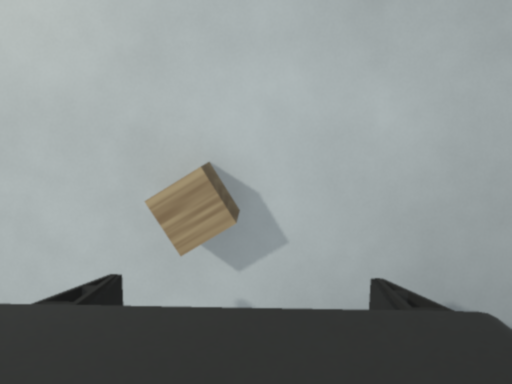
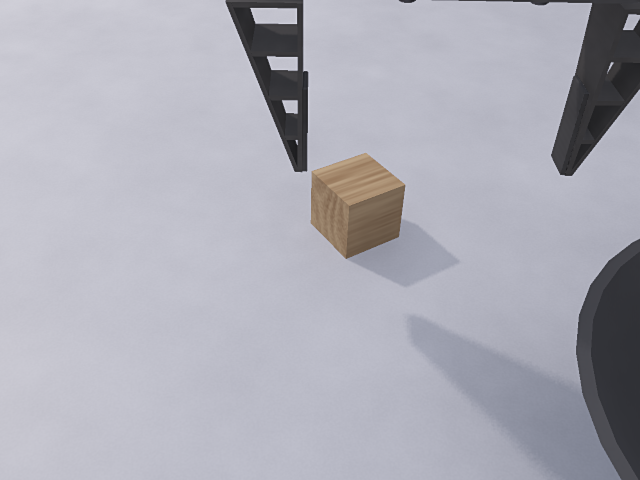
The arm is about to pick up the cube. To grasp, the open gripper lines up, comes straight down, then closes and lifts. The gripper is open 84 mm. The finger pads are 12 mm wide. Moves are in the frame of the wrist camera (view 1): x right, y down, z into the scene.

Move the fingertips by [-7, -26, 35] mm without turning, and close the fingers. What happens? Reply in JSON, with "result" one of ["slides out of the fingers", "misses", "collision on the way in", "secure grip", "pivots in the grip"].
{"result": "secure grip"}
